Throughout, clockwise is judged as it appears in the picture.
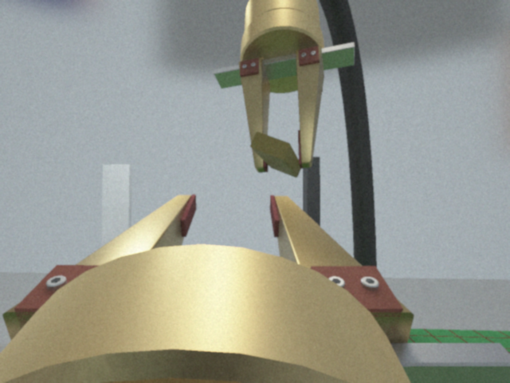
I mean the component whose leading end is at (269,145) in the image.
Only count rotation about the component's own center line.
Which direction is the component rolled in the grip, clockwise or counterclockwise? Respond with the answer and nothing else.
clockwise
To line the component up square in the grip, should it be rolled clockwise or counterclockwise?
counterclockwise
